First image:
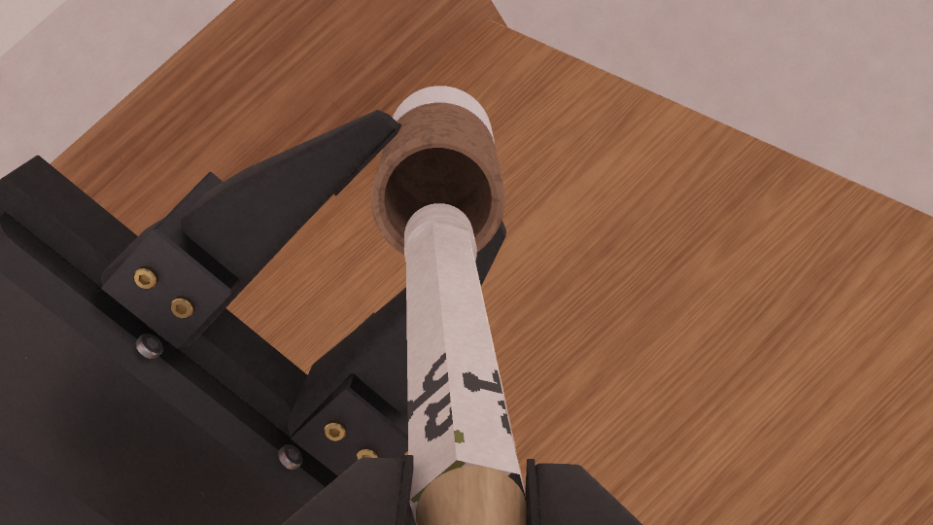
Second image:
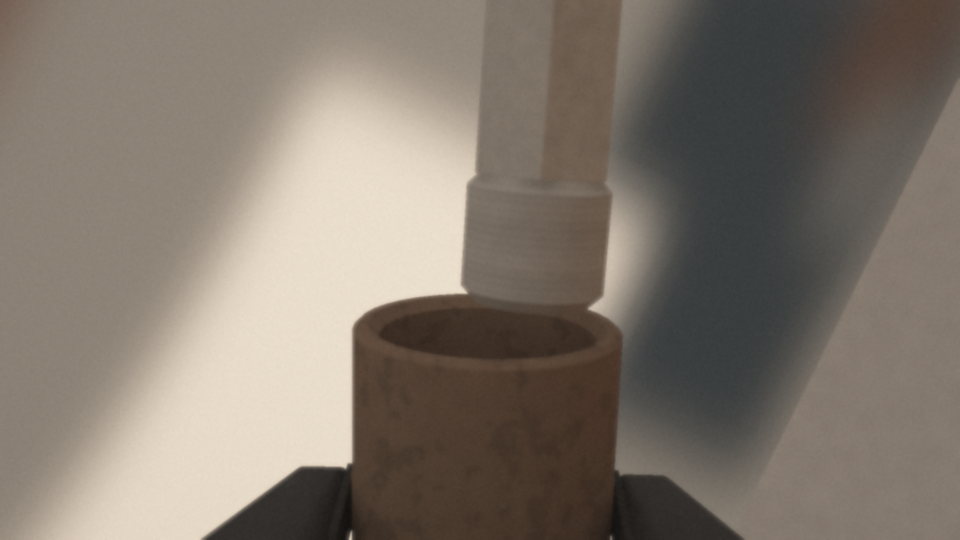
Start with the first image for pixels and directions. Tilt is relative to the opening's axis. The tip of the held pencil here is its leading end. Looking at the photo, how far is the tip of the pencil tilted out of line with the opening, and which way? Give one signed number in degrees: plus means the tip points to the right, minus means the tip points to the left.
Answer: -3°

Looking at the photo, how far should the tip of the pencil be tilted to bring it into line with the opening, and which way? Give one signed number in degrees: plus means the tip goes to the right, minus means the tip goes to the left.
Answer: 3°

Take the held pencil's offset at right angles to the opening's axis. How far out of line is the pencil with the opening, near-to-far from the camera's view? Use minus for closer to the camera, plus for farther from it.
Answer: +4.6 mm

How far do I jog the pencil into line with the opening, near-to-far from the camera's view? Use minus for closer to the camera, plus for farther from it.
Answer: -4.6 mm
